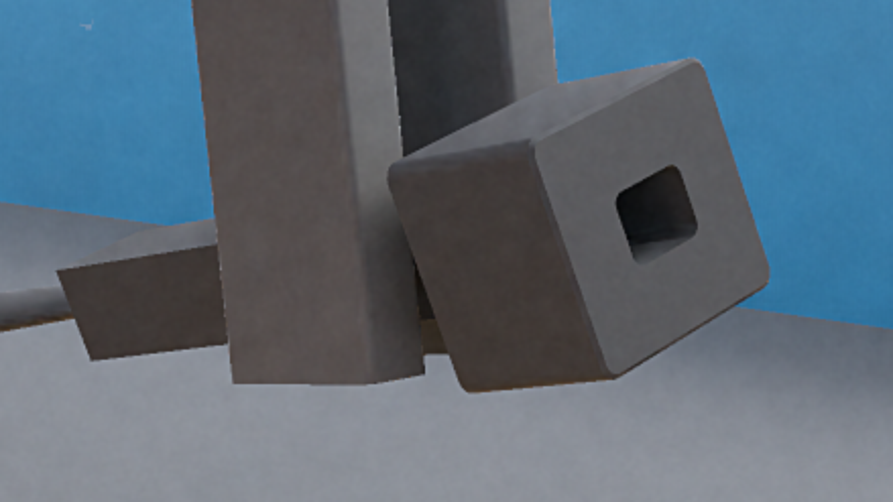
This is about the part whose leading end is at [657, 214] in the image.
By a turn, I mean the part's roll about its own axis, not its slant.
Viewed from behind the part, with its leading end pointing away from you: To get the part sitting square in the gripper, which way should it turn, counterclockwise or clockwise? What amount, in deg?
Counterclockwise, 15°

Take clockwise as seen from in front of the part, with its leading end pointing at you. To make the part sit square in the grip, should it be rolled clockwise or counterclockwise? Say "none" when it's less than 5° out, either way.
Clockwise

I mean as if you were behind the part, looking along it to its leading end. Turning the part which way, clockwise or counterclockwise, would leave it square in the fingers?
Counterclockwise
